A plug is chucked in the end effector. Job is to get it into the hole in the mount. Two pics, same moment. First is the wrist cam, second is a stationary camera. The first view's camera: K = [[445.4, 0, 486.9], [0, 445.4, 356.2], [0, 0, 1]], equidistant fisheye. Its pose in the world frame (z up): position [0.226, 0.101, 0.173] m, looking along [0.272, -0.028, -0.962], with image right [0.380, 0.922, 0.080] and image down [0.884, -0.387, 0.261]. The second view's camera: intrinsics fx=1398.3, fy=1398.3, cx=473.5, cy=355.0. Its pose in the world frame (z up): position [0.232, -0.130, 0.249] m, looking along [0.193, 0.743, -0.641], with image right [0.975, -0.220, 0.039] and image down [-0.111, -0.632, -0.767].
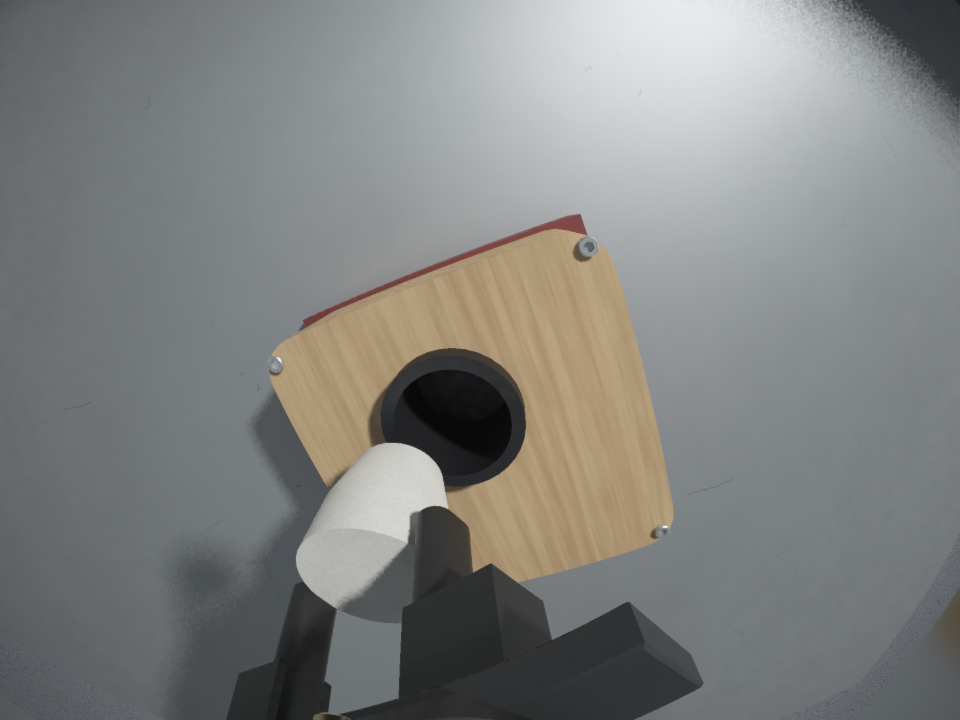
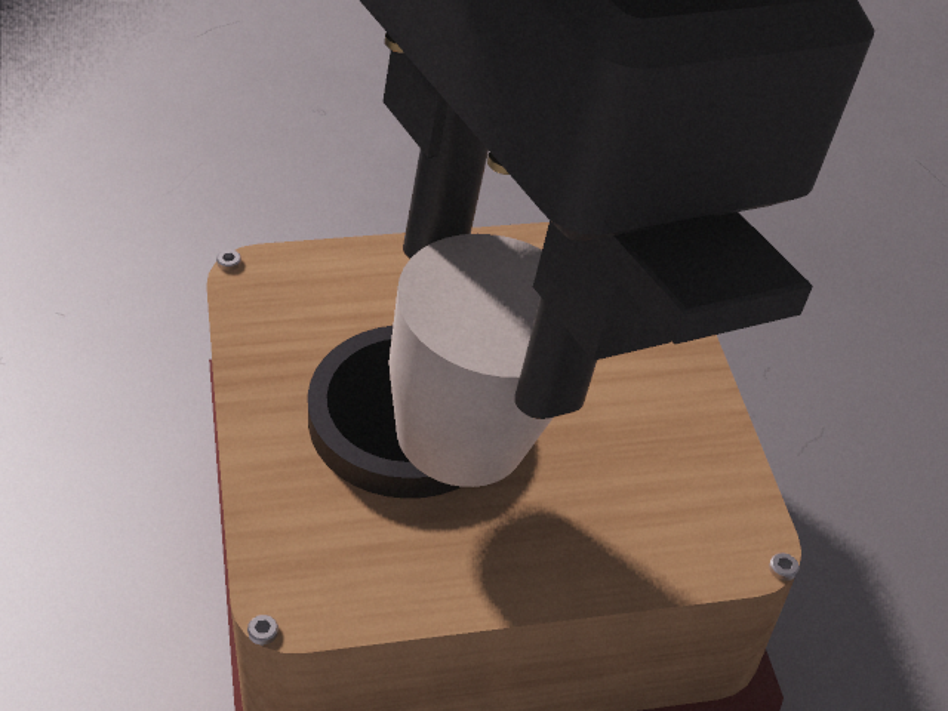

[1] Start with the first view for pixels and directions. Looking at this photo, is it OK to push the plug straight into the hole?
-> Not yet. Tilt the plug's rear end 4° left and 5° to the near side, pivoting on its leading end. Move the plug 9.4 mm right and 17.1 mm to the near side. Then slide it straight in.
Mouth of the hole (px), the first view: [452, 425]
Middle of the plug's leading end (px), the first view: [398, 479]
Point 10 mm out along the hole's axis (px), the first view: [447, 442]
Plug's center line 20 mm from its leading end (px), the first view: [384, 530]
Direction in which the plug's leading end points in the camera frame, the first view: [0.02, -0.41, 0.91]
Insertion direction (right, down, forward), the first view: [0.04, -0.31, 0.95]
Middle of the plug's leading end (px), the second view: [461, 434]
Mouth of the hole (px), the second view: [409, 397]
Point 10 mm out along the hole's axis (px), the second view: [410, 364]
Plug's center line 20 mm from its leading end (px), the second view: [479, 365]
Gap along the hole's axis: 8.8 mm
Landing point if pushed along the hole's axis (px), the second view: [458, 463]
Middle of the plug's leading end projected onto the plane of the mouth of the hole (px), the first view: [405, 463]
